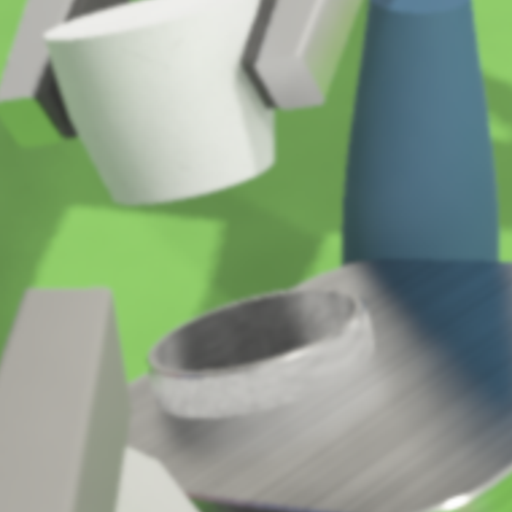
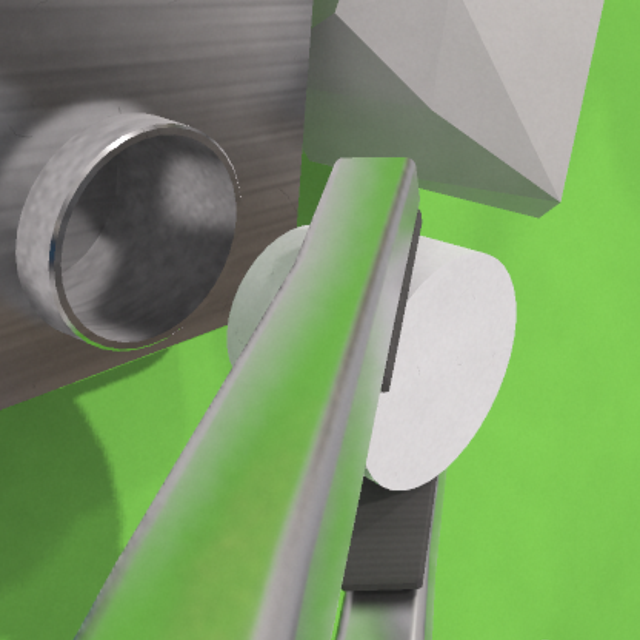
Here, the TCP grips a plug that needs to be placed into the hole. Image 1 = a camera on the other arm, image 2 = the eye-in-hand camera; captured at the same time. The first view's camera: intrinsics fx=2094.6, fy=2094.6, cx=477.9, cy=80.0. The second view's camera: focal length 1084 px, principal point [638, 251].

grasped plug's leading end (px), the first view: [193, 178]
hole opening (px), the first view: [255, 329]
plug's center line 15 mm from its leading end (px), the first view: [167, 71]
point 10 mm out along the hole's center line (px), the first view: [237, 261]
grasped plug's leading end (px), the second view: [295, 308]
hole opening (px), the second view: [156, 239]
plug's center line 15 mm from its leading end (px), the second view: [389, 348]
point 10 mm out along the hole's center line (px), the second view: [213, 261]
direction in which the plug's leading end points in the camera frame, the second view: [-0.87, -0.30, 0.38]
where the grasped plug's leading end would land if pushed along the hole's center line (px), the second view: [163, 258]
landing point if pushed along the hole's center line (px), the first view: [233, 332]
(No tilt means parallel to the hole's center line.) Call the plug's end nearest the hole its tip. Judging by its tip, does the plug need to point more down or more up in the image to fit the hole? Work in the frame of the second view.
down
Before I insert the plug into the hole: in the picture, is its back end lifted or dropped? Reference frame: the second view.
Dropped
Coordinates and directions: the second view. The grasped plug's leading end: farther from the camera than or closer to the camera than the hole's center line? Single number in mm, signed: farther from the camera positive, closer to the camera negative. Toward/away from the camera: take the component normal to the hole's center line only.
2.6
